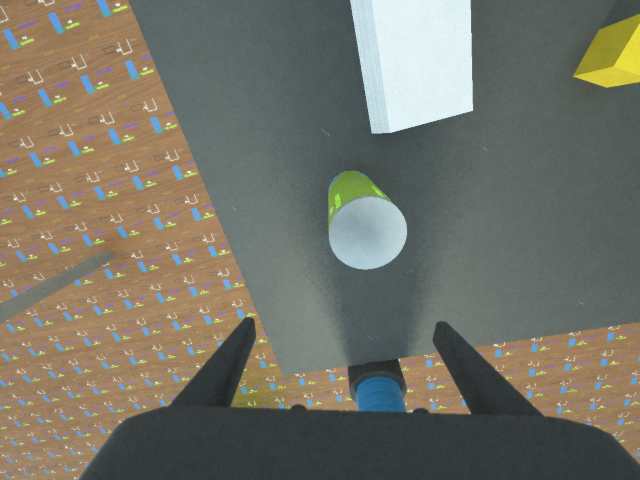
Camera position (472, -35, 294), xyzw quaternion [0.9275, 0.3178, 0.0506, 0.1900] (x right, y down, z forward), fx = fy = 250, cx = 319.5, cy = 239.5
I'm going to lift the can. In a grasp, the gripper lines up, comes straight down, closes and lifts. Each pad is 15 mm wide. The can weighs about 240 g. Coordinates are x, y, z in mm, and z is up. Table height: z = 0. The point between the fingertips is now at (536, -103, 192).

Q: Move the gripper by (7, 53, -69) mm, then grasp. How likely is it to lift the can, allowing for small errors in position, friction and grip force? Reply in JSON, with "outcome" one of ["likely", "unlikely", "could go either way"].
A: {"outcome": "could go either way"}
